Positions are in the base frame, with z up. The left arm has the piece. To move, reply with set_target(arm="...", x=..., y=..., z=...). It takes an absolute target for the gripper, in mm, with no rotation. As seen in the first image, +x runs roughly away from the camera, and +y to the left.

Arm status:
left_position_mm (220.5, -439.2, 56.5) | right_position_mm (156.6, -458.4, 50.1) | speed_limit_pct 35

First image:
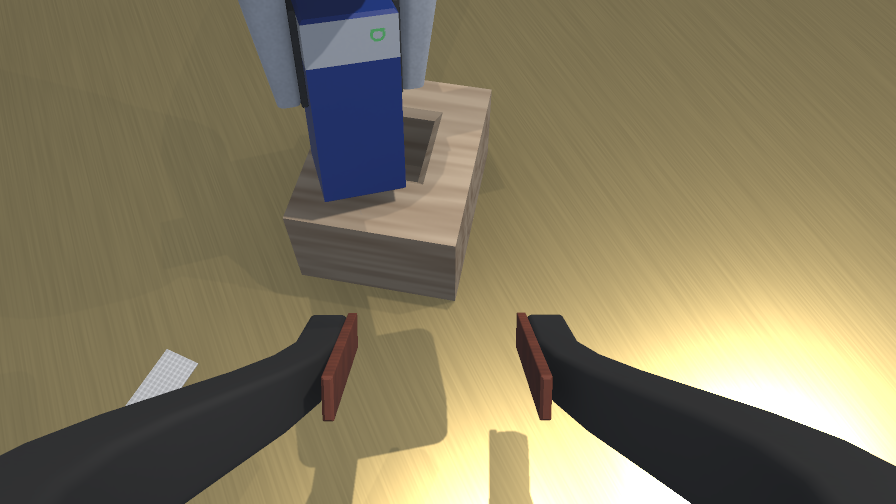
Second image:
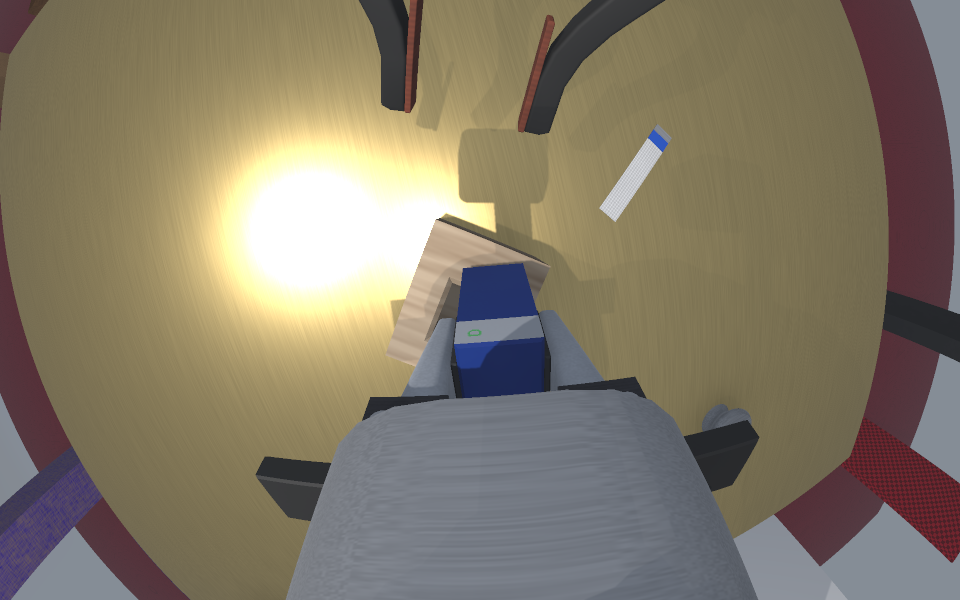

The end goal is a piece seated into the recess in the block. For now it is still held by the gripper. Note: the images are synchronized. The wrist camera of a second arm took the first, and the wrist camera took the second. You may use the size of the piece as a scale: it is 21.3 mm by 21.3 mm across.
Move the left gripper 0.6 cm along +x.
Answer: set_target(arm="left", x=226.5, y=-439.2, z=56.5)
